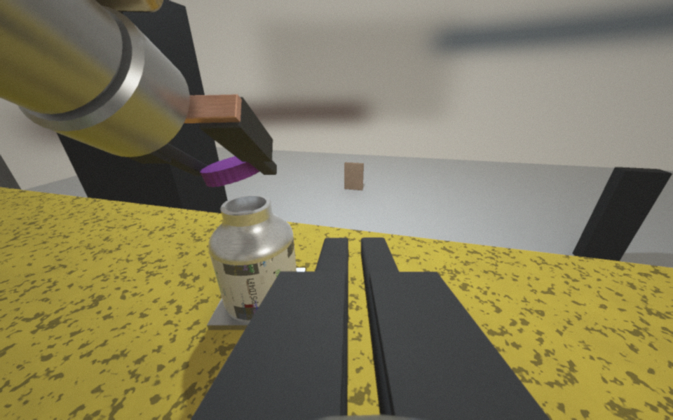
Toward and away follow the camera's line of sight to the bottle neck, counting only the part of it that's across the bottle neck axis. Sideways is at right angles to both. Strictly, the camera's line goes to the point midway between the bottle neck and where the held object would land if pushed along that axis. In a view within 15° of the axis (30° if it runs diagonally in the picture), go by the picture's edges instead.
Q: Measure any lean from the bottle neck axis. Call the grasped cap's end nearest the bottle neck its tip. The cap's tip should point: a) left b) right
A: a
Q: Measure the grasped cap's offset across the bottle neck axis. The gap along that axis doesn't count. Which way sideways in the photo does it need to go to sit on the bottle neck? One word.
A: right
